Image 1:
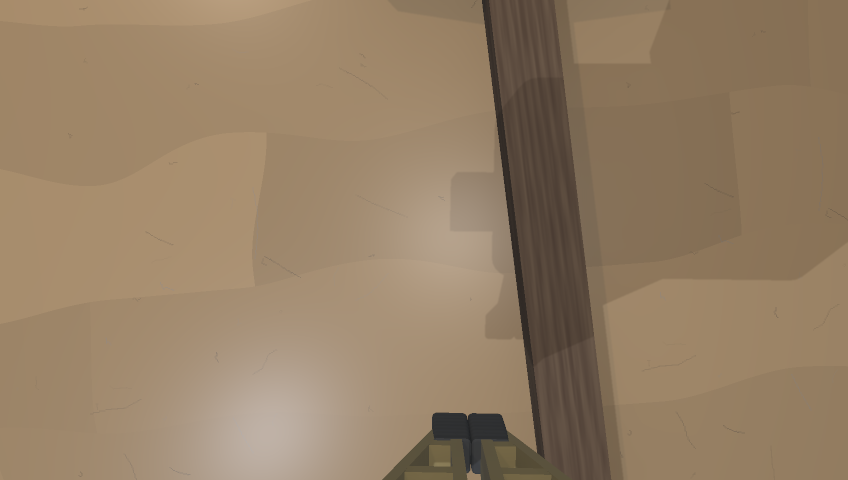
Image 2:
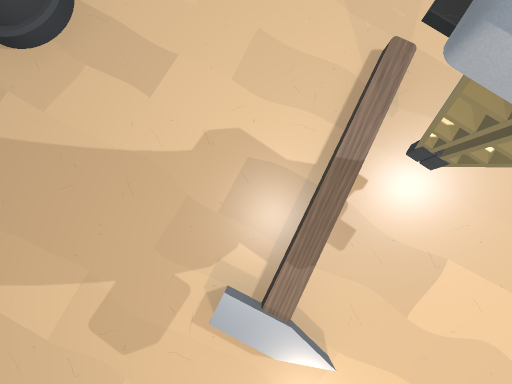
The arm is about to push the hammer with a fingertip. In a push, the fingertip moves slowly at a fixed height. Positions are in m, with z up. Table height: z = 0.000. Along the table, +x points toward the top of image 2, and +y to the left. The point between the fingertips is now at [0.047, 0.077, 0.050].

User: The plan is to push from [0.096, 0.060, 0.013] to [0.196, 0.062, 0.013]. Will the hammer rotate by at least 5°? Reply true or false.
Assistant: false
